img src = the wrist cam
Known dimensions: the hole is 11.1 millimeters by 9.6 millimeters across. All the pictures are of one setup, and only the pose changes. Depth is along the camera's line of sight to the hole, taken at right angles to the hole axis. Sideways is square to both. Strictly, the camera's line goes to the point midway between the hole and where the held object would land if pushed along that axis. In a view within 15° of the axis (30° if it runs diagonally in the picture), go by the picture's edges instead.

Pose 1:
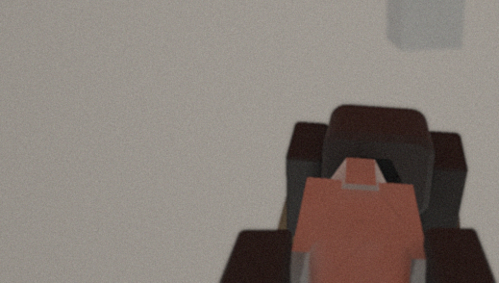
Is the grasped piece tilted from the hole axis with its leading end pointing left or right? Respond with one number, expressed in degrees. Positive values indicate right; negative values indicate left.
-2

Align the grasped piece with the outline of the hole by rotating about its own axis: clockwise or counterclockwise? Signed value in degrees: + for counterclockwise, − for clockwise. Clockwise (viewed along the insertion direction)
1

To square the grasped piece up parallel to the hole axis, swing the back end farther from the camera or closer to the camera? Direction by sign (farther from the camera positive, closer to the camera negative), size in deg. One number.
1

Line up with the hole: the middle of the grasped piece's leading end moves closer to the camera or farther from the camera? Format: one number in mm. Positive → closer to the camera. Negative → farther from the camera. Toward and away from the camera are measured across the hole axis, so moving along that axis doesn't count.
-1.0
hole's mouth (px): (374, 180)

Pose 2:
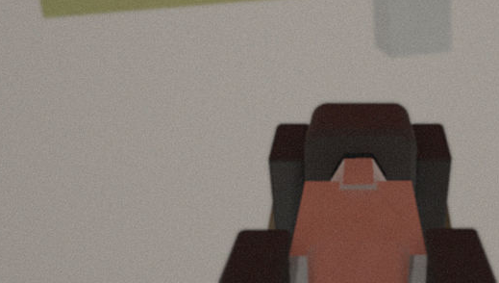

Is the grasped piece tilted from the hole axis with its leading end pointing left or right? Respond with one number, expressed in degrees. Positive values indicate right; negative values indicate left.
0

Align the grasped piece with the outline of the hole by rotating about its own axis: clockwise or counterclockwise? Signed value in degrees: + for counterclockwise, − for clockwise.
0

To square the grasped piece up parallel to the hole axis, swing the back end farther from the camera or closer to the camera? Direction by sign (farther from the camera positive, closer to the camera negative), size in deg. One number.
0

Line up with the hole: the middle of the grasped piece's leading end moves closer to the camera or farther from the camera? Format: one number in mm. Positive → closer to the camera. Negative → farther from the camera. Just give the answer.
0.0
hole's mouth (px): (358, 175)

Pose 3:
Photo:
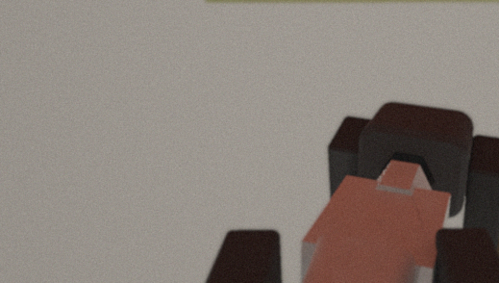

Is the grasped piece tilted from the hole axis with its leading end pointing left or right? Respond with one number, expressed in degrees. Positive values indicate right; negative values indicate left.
0

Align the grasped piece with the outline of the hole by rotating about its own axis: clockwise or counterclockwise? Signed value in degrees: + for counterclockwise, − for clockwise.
0

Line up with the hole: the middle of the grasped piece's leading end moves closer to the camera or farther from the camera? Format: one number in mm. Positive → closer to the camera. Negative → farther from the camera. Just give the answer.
-0.1
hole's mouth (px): (407, 176)

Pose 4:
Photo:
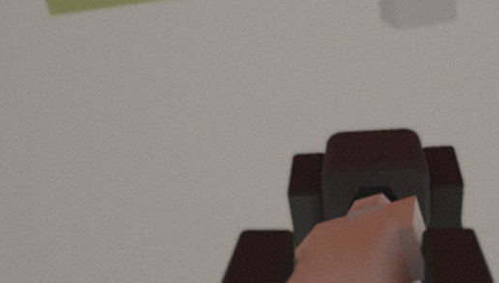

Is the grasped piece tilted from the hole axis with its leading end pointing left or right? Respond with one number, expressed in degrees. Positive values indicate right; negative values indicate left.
6

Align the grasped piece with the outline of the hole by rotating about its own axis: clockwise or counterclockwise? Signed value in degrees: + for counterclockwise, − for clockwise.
-15

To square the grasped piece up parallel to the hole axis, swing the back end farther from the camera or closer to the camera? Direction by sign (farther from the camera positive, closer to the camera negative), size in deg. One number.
22

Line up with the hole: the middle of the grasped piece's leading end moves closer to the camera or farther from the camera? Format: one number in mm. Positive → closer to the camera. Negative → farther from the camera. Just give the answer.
-0.2
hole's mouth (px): (374, 206)

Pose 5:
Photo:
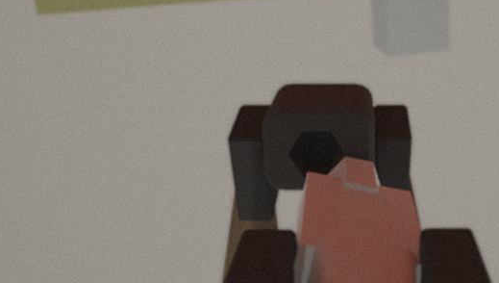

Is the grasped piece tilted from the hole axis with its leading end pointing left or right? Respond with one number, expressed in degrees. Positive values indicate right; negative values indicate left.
-3

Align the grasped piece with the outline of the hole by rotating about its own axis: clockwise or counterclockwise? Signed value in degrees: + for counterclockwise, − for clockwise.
14

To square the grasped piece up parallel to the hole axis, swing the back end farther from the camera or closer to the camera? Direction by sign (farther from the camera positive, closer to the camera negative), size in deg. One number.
0

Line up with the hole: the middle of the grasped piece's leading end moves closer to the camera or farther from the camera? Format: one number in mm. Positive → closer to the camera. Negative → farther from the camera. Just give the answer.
3.3
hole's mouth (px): (316, 154)

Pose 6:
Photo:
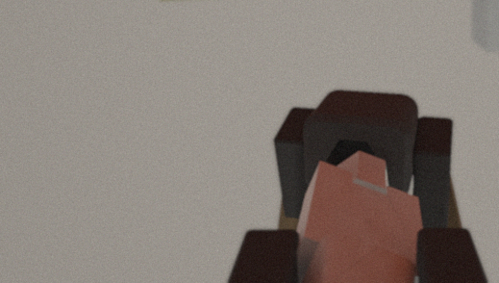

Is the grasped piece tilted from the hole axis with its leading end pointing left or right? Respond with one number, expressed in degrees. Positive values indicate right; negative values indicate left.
-10

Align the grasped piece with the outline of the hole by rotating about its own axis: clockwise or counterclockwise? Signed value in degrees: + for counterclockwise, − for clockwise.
22
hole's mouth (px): (353, 162)

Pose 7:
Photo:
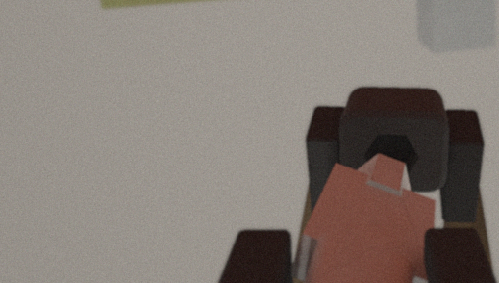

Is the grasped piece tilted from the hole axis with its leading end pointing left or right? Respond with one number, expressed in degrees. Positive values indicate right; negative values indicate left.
5

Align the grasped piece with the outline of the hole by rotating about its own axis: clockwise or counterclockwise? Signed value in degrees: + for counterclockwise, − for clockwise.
18

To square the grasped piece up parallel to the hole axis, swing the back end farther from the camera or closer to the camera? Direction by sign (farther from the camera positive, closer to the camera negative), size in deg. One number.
-1

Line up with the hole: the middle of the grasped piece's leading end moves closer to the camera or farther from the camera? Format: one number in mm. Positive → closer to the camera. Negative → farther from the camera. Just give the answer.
1.9
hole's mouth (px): (391, 156)

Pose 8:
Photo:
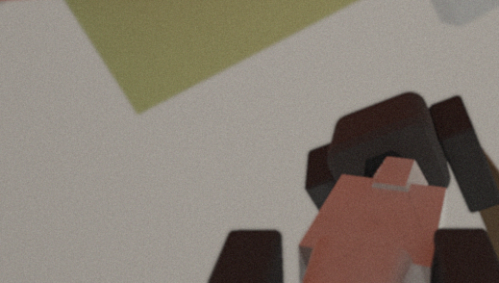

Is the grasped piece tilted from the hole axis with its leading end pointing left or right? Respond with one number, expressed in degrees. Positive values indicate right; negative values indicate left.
12

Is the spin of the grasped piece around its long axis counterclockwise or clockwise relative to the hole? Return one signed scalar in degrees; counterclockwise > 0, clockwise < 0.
-23

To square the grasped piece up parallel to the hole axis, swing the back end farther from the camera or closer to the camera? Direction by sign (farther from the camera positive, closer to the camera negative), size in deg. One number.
1

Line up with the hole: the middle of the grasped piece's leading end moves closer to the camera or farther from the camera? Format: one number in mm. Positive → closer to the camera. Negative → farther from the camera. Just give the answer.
-0.8
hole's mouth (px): (388, 175)
